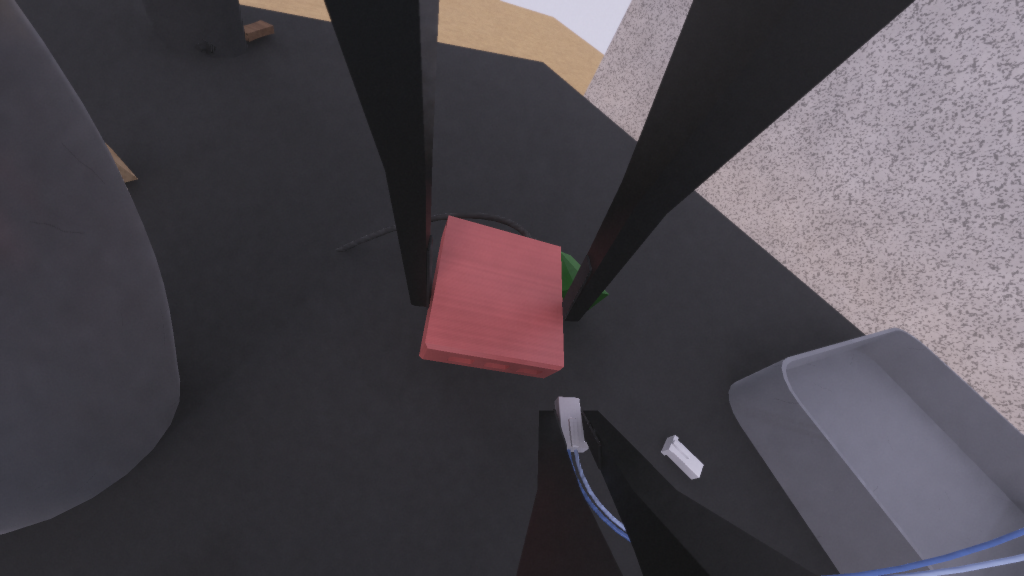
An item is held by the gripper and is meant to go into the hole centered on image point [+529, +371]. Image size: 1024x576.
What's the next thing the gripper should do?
Tilt the item's back end 3.9° left and 9.1° farther from the camera, pivoting on its tip. Twist it 10.6° clockwise, as seen from its back end. Move the item 12.9 mm left and 12.7 mm closer to the camera. Then guide it straight in.
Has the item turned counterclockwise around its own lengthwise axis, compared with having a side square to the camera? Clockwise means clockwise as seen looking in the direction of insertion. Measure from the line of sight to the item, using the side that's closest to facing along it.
no
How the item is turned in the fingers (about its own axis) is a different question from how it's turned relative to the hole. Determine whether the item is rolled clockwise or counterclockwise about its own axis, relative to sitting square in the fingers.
clockwise
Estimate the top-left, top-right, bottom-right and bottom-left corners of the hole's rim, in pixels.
(515, 371), (521, 367), (543, 371), (537, 374)
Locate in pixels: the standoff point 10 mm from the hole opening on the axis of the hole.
(529, 401)
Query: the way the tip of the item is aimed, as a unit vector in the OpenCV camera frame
[0.01, -0.78, 0.62]
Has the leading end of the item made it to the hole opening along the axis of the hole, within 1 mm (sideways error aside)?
no
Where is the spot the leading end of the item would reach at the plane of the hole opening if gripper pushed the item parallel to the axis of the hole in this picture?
(566, 381)
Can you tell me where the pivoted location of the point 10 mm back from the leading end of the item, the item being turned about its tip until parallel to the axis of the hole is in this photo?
(567, 428)
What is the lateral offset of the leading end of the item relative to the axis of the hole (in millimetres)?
18.1
